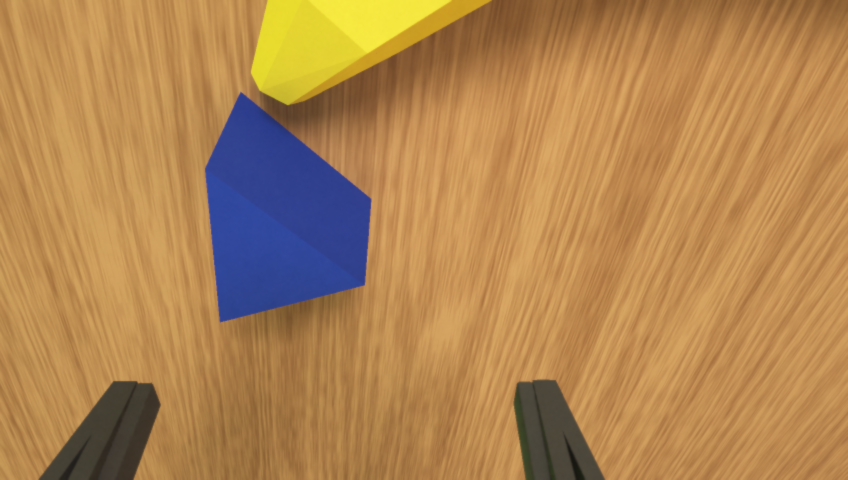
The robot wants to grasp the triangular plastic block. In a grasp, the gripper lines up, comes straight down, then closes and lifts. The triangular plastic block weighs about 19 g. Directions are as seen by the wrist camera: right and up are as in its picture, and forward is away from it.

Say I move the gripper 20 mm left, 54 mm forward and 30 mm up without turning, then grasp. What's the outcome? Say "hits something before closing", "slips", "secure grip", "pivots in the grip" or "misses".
secure grip

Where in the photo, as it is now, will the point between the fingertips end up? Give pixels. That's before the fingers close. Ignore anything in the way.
(286, 209)
